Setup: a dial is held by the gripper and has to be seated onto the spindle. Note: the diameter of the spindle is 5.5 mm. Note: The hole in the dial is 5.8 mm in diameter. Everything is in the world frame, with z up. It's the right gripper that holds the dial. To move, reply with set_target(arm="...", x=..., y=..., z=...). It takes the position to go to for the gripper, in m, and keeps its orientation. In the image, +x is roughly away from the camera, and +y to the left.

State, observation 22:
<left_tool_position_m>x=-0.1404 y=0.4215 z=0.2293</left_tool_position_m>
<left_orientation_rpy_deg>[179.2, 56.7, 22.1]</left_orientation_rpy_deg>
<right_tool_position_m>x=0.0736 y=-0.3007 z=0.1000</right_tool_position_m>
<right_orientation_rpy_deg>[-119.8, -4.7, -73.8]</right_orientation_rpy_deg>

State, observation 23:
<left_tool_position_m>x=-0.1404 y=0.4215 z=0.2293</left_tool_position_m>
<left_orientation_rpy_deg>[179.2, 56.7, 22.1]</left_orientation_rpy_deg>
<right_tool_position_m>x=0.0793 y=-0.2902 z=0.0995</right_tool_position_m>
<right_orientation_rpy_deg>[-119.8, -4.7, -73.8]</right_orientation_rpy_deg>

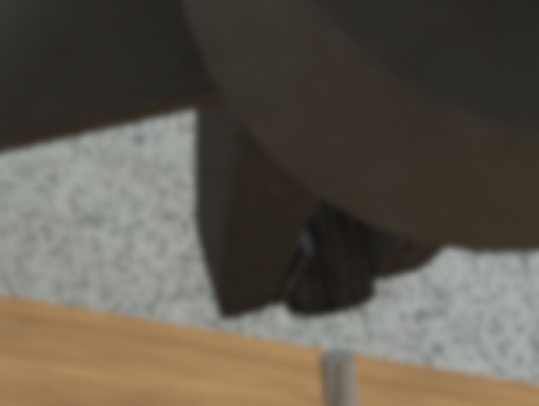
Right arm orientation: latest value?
[-119.8, -4.7, -73.8]
